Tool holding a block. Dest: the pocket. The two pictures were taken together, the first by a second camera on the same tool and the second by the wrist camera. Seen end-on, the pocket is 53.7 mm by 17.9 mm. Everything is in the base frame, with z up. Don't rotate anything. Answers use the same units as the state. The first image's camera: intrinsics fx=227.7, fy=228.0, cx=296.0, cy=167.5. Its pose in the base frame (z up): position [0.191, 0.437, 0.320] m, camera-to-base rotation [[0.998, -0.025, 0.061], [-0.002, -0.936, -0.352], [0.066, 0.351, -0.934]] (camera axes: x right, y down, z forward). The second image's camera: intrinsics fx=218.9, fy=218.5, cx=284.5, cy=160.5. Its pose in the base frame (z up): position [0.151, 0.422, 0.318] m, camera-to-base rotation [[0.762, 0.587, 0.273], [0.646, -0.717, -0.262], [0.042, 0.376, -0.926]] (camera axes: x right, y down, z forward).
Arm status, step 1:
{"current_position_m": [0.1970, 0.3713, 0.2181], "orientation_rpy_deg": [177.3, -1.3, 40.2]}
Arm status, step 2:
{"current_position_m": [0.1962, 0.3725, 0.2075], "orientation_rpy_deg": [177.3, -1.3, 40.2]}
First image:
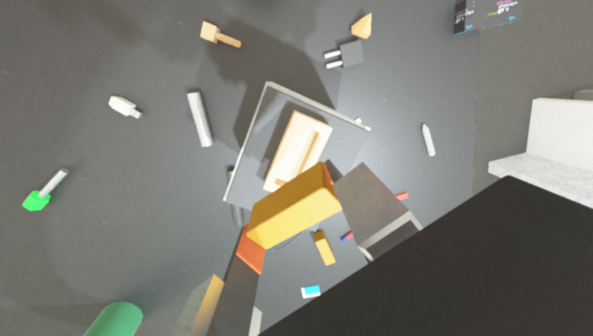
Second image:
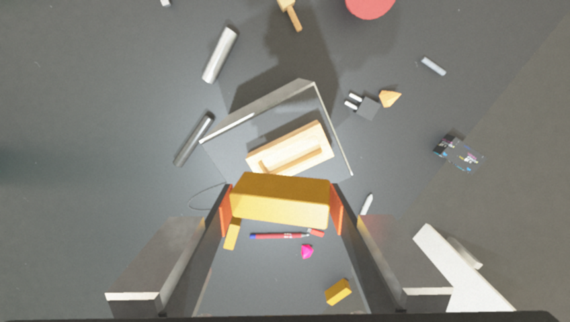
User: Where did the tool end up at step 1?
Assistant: [0.1970, 0.3713, 0.2181]

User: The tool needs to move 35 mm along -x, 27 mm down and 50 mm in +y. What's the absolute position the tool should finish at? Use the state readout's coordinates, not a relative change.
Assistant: [0.1612, 0.4225, 0.1805]

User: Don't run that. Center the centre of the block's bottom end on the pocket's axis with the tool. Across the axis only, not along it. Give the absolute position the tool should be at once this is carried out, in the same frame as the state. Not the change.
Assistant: [0.2014, 0.3758, 0.2075]
